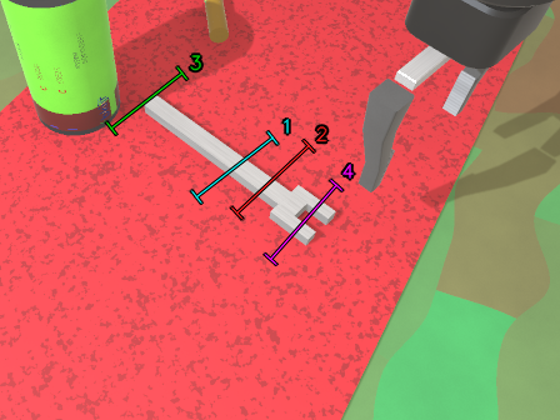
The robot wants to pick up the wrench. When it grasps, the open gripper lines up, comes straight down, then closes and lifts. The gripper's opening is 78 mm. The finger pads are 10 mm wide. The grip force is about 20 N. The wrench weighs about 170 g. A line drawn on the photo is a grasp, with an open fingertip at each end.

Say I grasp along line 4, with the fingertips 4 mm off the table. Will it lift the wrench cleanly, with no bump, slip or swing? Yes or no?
Yes
